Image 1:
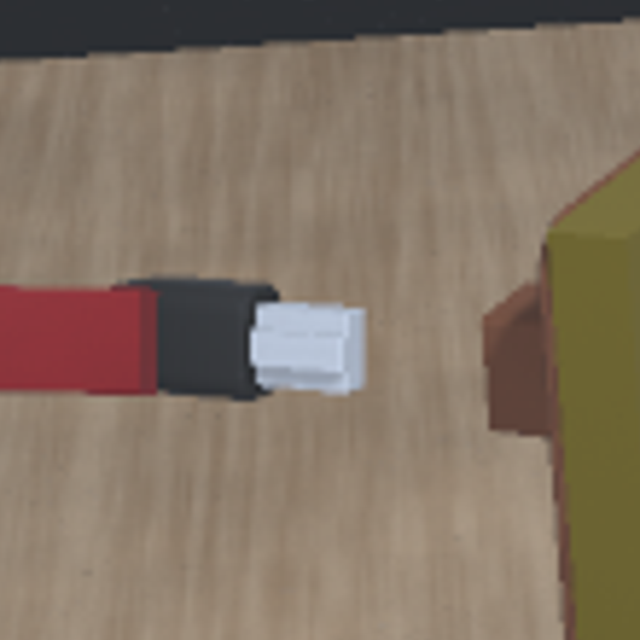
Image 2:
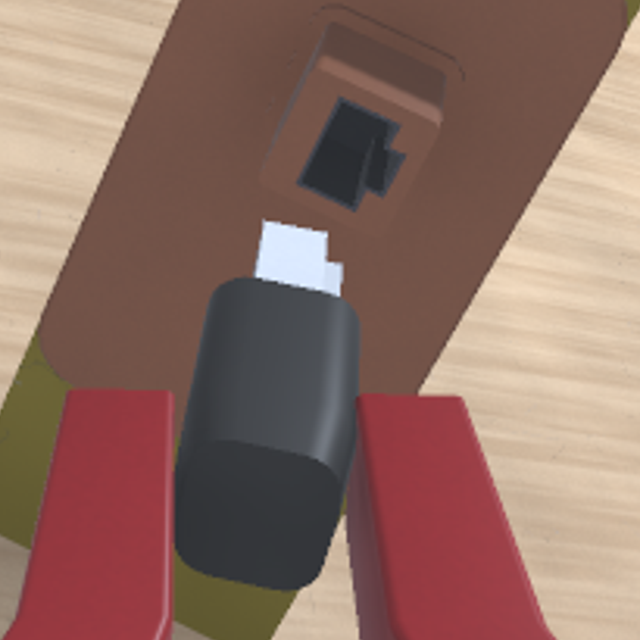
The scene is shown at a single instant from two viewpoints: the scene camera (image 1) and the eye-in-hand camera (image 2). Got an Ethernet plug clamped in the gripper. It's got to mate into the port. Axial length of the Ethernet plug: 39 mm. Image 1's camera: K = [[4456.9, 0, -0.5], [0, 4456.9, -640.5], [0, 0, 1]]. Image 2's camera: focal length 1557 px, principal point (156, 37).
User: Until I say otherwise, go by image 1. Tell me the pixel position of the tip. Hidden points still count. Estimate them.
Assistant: (356, 350)

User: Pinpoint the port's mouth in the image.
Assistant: (509, 356)

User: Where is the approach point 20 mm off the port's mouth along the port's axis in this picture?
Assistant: (385, 341)

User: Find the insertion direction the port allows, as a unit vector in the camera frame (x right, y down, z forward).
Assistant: [0.85, -0.01, -0.52]

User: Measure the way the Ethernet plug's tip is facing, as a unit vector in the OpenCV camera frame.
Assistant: [0.90, -0.02, -0.44]

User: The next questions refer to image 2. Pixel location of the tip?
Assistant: (286, 272)

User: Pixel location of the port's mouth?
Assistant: (347, 154)

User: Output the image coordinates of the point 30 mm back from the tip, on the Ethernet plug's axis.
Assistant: (264, 451)

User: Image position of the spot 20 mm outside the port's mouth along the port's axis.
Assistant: (327, 232)

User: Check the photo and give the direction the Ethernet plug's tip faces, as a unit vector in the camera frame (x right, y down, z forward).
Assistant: [0.14, -0.38, 0.91]

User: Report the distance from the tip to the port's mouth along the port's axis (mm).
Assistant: 26 mm

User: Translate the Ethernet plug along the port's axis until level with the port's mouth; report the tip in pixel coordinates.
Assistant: (317, 166)

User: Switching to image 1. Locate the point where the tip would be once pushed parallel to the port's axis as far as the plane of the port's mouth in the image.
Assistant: (518, 370)

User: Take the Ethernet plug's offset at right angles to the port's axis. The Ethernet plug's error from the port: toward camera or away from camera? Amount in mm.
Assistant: Away from camera, 4 mm.

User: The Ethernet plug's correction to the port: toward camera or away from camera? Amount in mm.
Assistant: Toward camera, 4 mm.

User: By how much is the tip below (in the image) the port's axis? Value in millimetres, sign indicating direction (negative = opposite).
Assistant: 2

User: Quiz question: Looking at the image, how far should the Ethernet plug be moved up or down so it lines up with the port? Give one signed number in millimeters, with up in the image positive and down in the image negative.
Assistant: +2 mm

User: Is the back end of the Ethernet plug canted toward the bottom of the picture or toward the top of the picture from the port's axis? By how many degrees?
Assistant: Down, 2 deg

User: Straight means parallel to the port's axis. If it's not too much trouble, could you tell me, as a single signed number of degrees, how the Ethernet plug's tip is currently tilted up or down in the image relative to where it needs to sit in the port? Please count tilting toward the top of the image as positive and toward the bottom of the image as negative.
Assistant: +2°

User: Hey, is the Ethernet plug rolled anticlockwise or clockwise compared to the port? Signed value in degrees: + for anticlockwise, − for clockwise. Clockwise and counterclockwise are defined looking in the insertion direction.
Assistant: 13

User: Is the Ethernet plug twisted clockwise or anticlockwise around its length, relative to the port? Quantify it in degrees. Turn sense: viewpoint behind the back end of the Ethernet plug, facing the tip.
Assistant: Anticlockwise, 13 deg

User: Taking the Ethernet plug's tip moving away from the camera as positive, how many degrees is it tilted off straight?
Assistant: 5°

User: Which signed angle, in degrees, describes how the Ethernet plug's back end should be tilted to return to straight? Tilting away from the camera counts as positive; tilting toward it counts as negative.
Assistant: +5°
